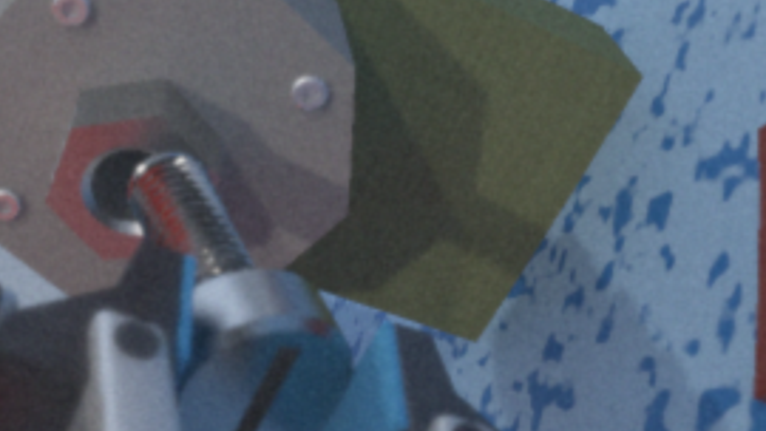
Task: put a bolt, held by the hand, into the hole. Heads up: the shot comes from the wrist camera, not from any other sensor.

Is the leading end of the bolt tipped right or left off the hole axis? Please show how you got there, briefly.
Leading end at (167, 184)
30 mm back along its center line: (229, 321)
If it were straight, that would be at (156, 308)
The difference has a component of 74.8 px right
At about 8.29 px/mm, that's 74.8 / 8.29 = 9.0 mm
Its rear end leans asin(9.0 / 30) = 17° that way, so its leading end points left
Final answer: left
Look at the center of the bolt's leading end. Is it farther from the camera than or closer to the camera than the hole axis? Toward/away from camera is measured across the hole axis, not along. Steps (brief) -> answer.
Leading end at (167, 184), hole at (131, 190)
Gap along the axis ≈ 2.9 mm
Pushed straight in, it lands at (167, 174)
Its miss has a component of 19.8 px closer to the camera
Scale that way ≈ 5.98 px/mm
Offset = 19.8 / 5.98 = 3.3 mm
Final answer: closer
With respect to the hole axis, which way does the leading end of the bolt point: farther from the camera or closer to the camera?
closer
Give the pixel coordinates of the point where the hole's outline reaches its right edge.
(173, 195)
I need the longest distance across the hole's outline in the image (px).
84 px
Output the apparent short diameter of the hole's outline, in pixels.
72 px
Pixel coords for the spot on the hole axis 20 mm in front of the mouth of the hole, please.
(120, 266)
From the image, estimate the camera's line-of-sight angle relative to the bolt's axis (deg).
38 deg
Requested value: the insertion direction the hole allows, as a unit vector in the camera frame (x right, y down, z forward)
[-0.03, -0.58, 0.81]
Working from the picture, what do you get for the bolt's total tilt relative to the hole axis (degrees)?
18 deg
